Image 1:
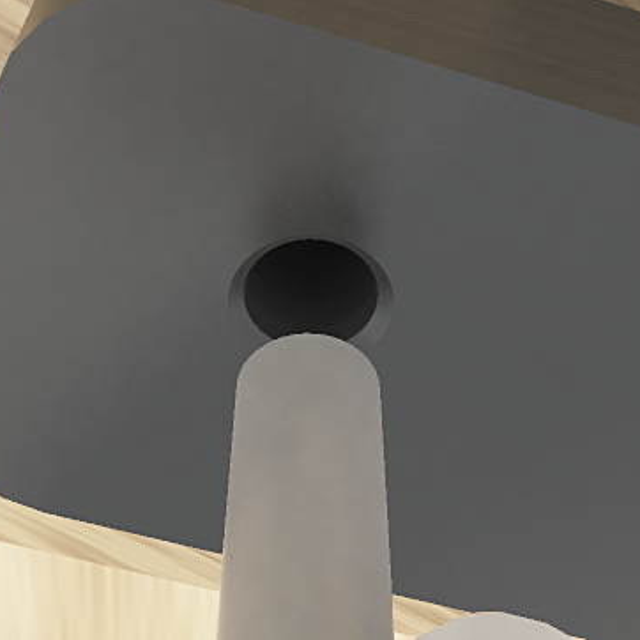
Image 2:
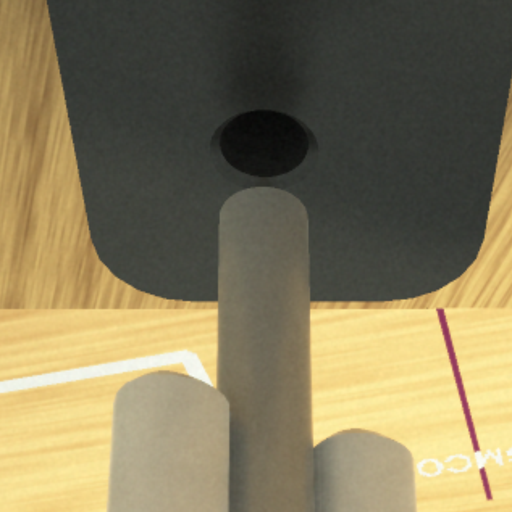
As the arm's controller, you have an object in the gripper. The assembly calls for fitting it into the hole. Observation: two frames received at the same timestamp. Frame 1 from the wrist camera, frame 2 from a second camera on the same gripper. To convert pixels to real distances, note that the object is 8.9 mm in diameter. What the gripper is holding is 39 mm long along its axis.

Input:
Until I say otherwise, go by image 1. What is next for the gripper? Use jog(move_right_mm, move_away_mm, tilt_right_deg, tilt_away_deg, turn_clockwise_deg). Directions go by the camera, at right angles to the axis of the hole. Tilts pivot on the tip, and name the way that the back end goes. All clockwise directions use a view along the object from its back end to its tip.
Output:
jog(0.1, 0.1, 0, 0, 0)
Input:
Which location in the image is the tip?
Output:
(308, 391)
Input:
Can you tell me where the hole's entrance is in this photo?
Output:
(310, 304)
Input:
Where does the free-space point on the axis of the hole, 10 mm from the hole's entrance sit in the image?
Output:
(309, 399)
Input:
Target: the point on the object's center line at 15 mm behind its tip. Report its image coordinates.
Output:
(306, 574)
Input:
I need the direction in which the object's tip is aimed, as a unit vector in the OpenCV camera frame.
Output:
[0.00, -0.50, 0.87]
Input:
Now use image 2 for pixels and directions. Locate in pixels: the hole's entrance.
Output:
(264, 151)
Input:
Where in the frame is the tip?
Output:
(263, 218)
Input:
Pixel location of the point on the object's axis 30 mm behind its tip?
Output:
(264, 466)
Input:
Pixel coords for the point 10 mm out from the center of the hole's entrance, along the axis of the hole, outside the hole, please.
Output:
(264, 223)
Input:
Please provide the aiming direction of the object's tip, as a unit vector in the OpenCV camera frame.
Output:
[-0.04, -0.87, 0.50]
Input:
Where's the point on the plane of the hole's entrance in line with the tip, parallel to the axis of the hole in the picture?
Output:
(263, 152)
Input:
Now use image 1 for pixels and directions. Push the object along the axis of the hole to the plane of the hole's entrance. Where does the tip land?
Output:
(309, 302)
